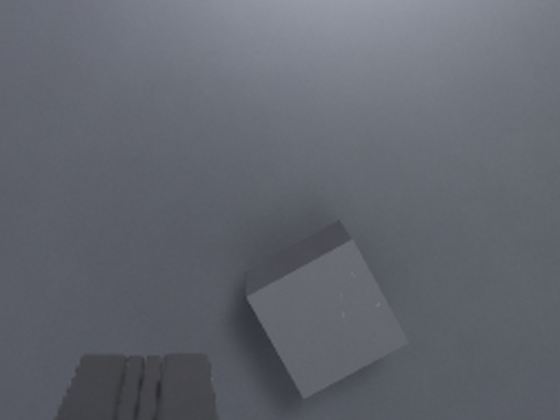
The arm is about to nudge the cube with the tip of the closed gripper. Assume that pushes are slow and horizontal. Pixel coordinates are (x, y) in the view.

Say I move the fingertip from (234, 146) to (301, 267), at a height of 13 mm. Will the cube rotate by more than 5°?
No
